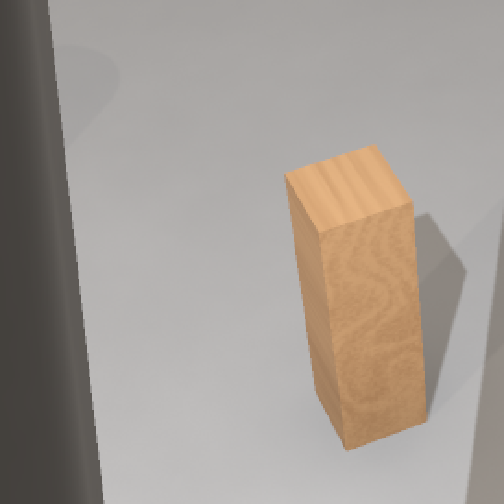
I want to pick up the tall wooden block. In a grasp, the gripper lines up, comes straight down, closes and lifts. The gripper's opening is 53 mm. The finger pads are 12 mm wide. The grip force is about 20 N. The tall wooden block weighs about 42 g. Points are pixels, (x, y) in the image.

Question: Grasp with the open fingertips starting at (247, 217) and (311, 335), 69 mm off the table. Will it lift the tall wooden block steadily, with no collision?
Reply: No.
